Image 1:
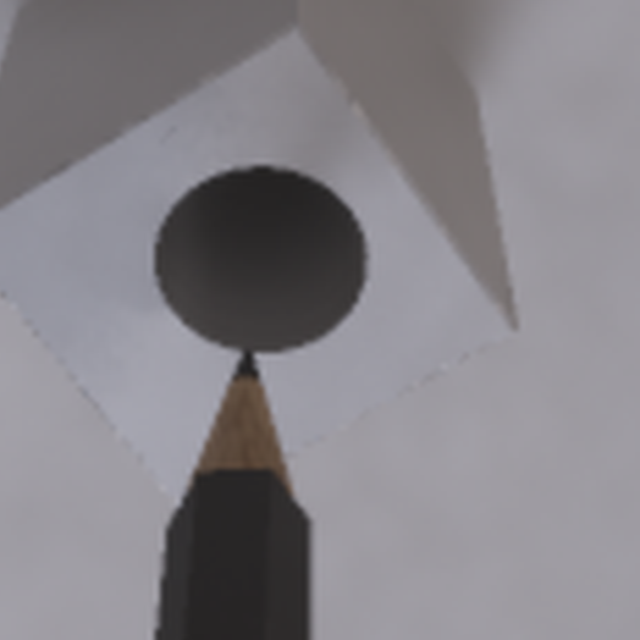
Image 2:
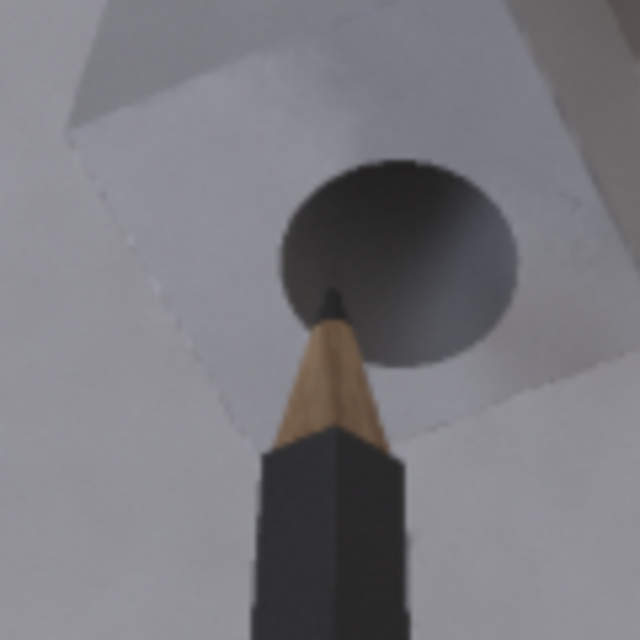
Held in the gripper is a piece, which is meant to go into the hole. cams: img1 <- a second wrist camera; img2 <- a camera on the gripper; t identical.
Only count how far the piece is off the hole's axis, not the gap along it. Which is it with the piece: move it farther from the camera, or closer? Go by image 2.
Move it farther from the camera, 1 mm.
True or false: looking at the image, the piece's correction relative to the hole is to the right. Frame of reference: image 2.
True
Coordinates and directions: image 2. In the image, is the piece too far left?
Yes
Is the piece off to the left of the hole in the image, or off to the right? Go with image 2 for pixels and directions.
It's off to the left.
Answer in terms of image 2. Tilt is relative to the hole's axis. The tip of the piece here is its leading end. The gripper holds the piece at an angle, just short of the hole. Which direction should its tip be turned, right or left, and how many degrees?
Right, 2 degrees
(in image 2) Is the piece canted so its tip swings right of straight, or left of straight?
Left
